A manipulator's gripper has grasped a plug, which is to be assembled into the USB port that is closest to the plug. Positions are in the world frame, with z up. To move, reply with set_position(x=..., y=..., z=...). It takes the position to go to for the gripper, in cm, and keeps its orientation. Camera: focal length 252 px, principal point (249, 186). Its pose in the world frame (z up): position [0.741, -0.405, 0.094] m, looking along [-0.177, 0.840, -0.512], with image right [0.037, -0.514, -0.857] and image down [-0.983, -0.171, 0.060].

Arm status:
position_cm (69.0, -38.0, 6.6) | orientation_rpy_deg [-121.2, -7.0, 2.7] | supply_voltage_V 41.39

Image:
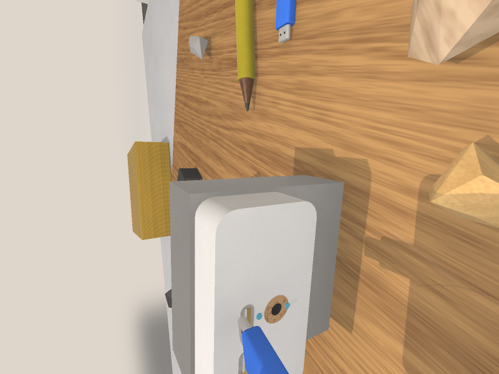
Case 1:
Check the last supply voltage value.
41.39 V

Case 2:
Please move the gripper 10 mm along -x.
set_position(x=68.0, y=-38.0, z=6.6)
